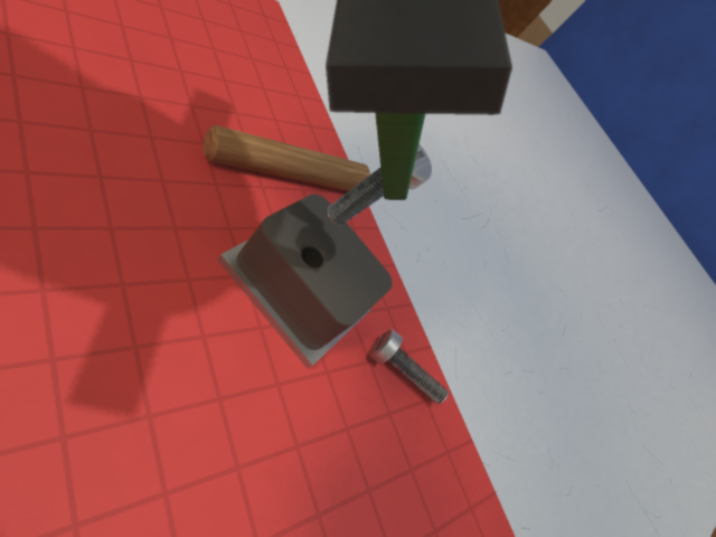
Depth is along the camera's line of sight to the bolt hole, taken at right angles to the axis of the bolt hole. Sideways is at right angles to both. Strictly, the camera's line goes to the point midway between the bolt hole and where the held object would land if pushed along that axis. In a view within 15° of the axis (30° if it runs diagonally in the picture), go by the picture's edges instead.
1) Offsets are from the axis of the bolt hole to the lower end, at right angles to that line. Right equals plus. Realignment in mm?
4.2 mm

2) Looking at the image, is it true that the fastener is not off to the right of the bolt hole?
Yes

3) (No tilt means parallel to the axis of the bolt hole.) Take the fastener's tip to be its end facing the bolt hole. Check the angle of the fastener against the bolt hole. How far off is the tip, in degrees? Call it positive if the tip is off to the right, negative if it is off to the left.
-8°

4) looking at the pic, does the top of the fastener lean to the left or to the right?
right
